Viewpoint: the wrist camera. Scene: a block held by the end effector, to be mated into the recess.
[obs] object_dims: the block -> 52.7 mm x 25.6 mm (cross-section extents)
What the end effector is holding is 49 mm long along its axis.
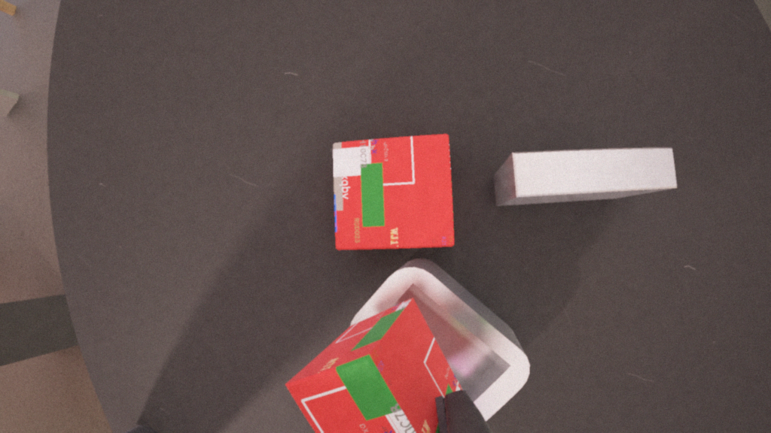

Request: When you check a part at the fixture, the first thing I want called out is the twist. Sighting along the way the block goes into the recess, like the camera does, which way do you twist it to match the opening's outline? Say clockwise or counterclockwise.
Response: counterclockwise
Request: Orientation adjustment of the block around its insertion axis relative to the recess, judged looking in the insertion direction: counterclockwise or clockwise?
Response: counterclockwise
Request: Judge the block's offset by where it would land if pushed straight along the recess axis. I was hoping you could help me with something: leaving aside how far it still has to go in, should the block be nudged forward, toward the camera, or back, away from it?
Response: forward
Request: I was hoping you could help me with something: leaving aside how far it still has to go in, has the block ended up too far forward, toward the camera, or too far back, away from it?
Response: back
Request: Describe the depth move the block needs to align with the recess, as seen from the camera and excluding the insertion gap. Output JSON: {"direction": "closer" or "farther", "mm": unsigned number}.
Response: {"direction": "closer", "mm": 4.5}
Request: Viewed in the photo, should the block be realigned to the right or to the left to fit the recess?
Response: Right
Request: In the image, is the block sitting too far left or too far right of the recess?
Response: Left
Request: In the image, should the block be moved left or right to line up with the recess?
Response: Right
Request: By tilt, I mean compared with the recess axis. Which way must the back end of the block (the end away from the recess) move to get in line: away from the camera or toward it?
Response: Toward it
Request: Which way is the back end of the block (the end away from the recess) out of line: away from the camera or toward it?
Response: Away from the camera
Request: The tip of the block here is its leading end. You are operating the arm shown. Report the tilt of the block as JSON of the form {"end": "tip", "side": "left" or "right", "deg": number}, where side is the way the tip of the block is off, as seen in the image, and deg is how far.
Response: {"end": "tip", "side": "right", "deg": 4.5}
